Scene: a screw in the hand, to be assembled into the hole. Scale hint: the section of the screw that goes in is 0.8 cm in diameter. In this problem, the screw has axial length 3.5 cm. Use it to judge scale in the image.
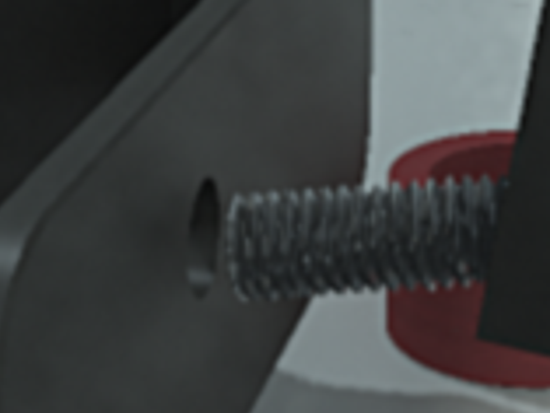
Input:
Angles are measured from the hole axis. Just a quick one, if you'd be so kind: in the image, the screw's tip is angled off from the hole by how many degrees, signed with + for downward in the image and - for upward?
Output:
+9°

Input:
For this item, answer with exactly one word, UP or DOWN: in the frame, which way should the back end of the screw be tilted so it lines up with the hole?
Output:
DOWN

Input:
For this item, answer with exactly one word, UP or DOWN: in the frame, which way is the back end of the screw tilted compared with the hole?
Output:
UP
